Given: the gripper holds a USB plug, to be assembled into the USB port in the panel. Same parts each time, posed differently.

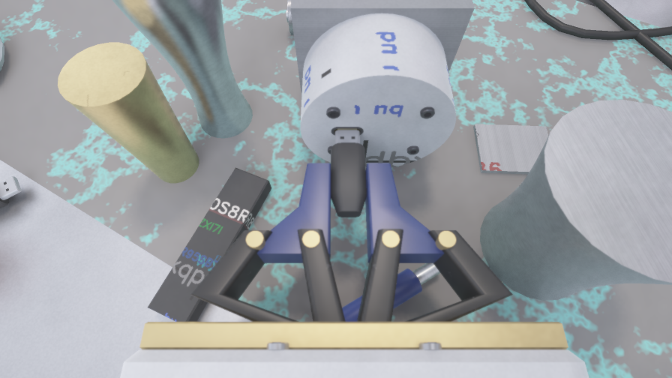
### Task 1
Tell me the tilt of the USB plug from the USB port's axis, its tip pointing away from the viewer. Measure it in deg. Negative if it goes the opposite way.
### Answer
0

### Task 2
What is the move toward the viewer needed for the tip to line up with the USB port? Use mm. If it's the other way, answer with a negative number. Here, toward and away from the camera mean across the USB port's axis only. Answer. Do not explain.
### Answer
0.0

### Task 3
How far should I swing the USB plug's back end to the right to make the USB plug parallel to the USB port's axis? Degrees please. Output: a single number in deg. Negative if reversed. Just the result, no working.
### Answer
0

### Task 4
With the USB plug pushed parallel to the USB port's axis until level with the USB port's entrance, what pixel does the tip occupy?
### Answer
[347, 131]

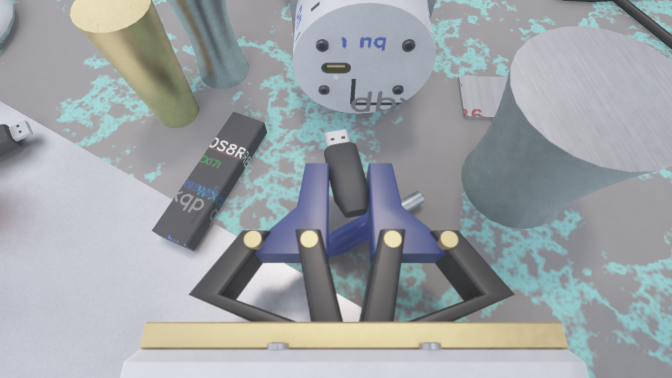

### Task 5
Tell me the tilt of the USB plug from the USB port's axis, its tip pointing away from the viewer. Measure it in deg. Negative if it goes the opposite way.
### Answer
0

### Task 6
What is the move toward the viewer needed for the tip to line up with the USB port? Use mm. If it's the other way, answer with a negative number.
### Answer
1.9

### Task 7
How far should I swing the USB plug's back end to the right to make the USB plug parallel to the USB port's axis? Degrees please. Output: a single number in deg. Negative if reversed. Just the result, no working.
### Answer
-11

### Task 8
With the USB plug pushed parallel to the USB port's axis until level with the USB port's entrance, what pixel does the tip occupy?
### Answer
[335, 71]

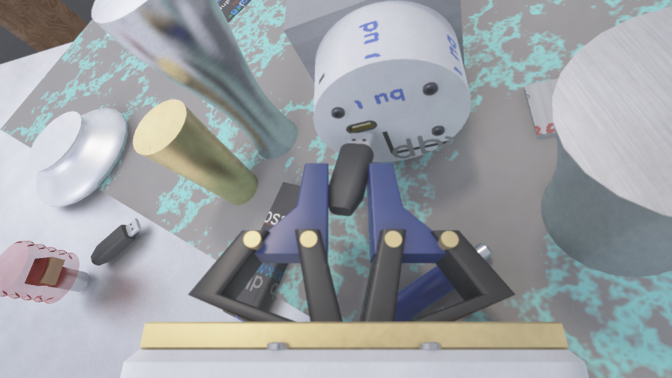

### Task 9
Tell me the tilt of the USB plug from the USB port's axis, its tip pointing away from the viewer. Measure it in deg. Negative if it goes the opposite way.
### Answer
5

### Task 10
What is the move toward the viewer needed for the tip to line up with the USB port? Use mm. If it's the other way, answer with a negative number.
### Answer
0.0

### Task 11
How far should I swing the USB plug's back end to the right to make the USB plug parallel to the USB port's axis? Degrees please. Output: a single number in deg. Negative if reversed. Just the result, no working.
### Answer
14

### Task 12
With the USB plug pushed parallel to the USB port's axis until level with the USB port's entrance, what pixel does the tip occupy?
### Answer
[361, 127]

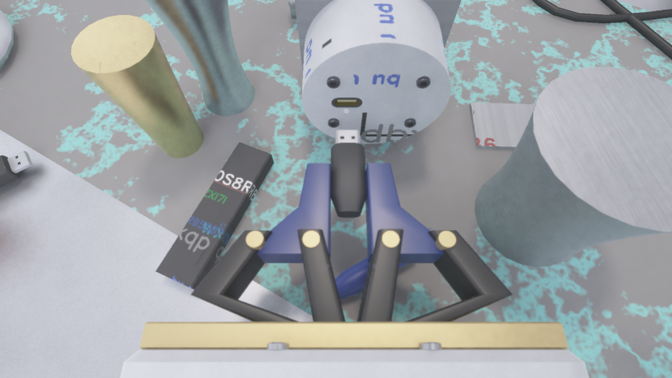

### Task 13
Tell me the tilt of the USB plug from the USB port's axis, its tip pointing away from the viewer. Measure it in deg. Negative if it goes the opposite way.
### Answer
0

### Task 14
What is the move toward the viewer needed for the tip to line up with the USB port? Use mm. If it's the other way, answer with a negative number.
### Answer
0.0

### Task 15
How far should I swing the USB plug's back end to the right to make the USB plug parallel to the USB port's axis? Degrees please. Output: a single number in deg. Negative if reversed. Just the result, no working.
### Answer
0

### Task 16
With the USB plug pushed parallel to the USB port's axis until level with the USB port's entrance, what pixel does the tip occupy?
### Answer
[346, 102]

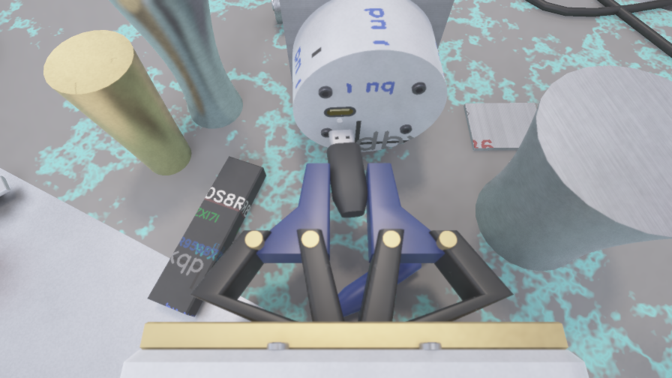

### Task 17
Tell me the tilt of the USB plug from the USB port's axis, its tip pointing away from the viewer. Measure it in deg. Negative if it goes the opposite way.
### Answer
0

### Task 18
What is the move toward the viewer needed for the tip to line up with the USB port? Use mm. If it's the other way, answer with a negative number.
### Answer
2.4

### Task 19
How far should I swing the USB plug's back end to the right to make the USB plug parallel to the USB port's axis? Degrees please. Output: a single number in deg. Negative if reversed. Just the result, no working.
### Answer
-3

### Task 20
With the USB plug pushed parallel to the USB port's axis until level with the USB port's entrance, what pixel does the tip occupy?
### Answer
[339, 116]
